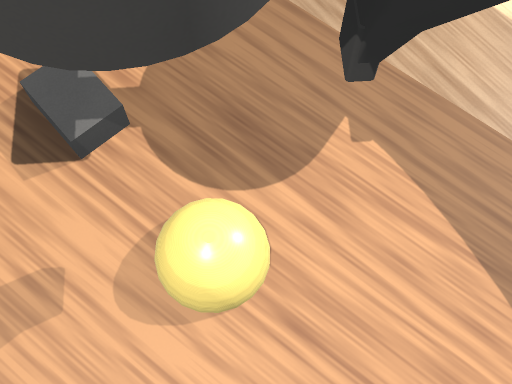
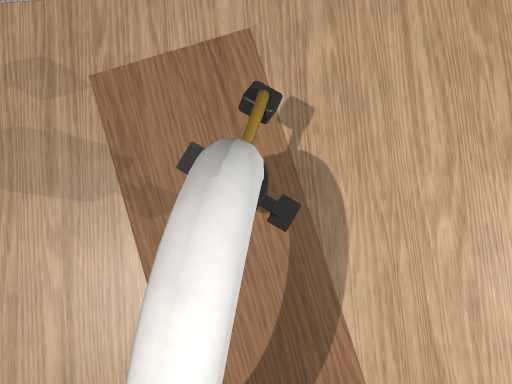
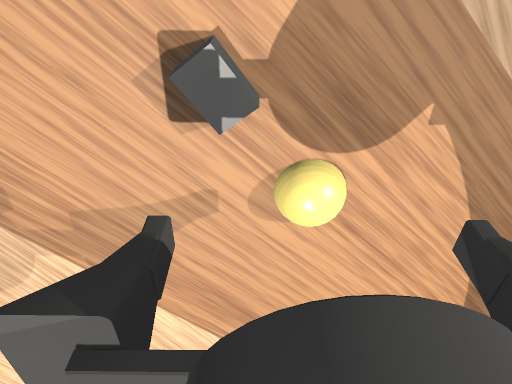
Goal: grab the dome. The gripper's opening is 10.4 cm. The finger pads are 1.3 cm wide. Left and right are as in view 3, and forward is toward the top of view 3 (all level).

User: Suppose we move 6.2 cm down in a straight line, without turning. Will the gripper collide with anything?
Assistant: No
